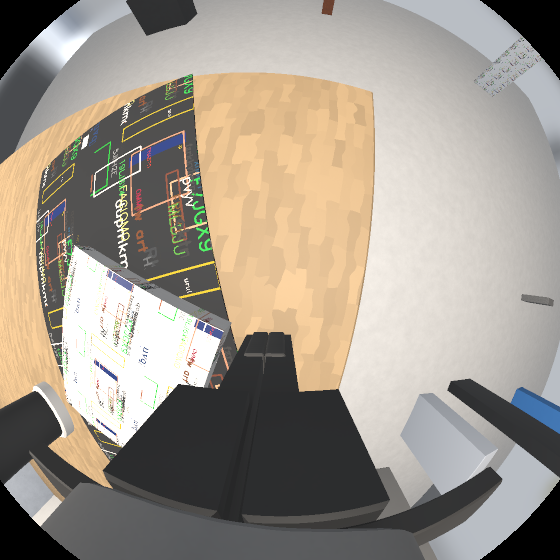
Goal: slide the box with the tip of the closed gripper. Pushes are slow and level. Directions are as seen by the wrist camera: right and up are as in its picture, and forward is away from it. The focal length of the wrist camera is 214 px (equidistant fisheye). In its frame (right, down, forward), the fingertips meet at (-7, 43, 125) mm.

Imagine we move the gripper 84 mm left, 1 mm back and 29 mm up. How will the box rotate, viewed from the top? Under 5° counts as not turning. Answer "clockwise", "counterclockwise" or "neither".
counterclockwise

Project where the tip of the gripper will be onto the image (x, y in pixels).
(144, 300)

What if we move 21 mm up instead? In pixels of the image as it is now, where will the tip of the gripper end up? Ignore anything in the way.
(268, 316)

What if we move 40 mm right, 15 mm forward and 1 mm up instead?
(328, 340)

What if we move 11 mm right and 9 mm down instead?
(286, 364)

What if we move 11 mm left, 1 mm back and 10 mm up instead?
(249, 336)
